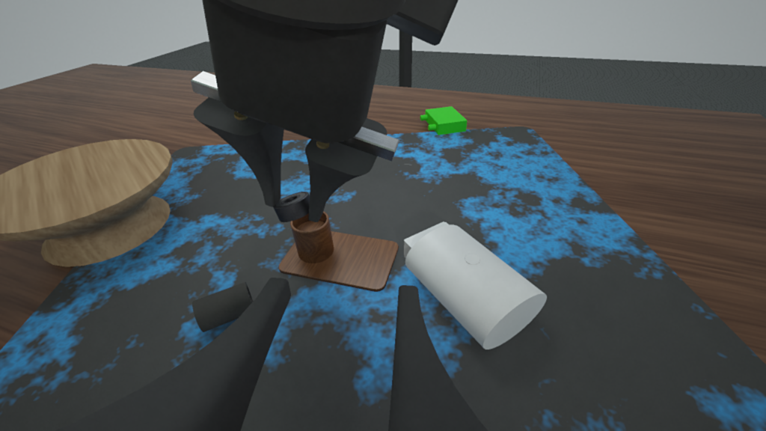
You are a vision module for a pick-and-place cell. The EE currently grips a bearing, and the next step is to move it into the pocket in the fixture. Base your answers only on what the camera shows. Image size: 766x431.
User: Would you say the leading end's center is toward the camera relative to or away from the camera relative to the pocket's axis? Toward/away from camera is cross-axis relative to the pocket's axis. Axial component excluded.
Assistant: Toward
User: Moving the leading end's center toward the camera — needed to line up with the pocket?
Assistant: No
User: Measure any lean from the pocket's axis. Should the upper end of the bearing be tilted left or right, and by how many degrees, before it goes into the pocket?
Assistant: Right, 10.7 degrees
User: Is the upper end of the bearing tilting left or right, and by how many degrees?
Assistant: Left, 10.7 degrees
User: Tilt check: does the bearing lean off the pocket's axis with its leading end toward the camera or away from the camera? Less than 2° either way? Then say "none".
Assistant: Toward
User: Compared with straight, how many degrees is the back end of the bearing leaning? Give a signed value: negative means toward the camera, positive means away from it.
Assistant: +18.1°
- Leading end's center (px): (297,213)
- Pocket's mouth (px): (309,220)
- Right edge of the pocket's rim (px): (326,216)
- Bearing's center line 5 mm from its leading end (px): (293,205)
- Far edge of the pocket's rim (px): (307,210)
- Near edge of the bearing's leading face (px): (296,219)
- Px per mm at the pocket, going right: 1.7
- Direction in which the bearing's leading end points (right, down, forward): [0.30, 0.87, 0.39]
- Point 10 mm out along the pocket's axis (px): (306,207)
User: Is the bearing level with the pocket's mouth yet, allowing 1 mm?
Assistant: No
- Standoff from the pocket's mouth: 15.0 mm
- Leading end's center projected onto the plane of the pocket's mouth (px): (301,233)
